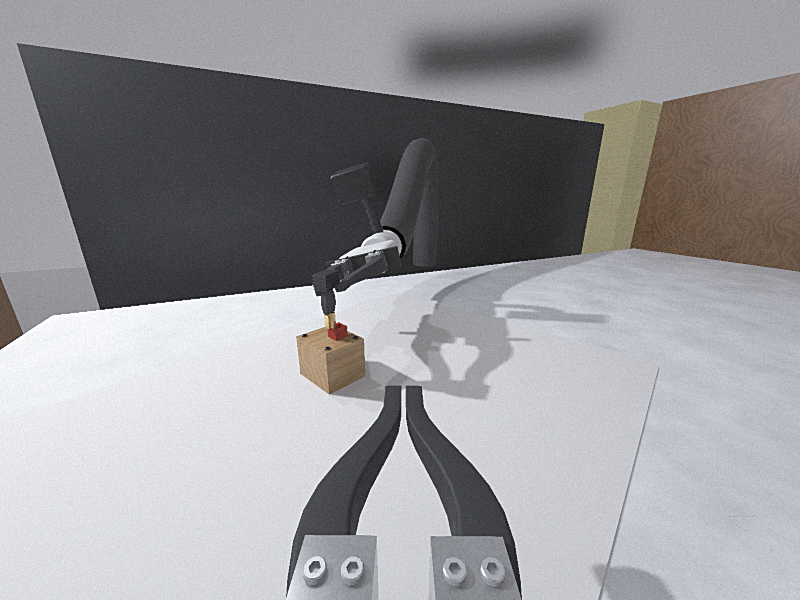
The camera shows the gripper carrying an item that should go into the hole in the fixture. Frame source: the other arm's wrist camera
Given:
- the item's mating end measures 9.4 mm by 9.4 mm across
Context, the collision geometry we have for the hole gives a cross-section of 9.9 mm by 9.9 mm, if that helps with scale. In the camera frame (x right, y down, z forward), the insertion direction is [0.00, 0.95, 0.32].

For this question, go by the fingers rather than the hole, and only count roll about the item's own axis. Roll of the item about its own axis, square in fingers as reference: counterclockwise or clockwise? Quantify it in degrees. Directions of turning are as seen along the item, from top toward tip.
Can't tell exactly from this view: somewhere between 40° clockwise and 3° counterclockwise. A closer look or another angle would help.
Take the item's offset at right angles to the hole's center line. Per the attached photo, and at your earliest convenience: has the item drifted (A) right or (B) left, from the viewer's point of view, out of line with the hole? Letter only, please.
B
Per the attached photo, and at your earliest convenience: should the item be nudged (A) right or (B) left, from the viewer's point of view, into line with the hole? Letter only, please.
A
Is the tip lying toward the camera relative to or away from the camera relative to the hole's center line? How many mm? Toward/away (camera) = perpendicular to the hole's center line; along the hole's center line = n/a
Unclear from this view: somewhere between 7.0 mm toward and 4.0 mm away. I'd look again from closer, or from another side.
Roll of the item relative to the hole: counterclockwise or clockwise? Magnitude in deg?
Unclear from this view: somewhere between 5° clockwise and 38° counterclockwise. A closer look or another angle would help.
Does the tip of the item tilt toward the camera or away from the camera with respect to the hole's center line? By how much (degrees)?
0°
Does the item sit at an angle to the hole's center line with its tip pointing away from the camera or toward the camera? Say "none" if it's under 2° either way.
none
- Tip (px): [330, 327]
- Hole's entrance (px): [337, 325]
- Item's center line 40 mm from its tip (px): [327, 283]
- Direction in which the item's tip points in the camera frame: [0.01, 0.95, 0.32]
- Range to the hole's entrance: 29.6 cm
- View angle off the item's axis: 67°
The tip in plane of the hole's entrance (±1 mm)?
Yes
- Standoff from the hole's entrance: 0.2 mm
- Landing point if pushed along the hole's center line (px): [330, 327]
